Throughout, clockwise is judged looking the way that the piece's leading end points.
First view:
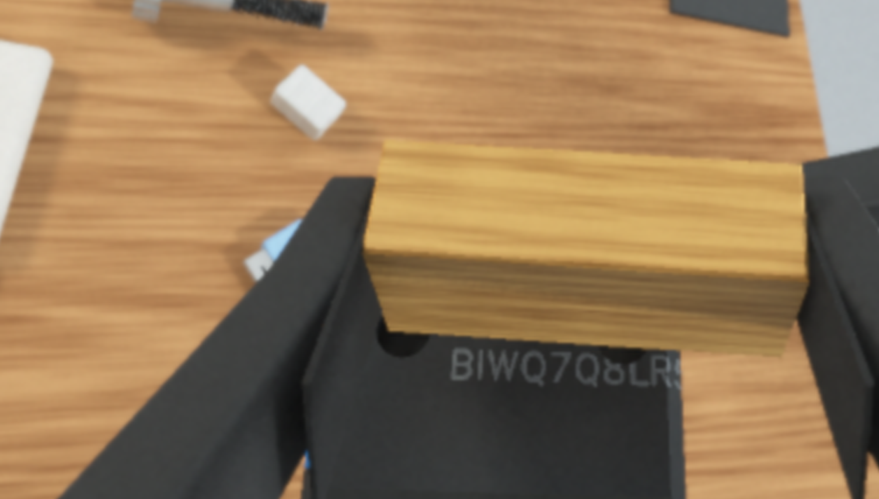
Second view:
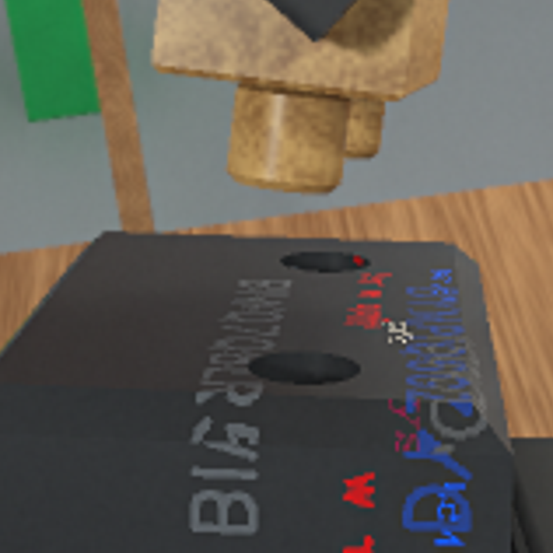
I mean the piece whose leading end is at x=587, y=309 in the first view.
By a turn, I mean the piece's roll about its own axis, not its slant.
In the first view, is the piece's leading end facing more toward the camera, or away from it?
away
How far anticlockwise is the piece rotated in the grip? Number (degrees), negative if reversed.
-4
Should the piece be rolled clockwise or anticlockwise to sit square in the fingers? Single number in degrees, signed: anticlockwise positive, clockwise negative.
4
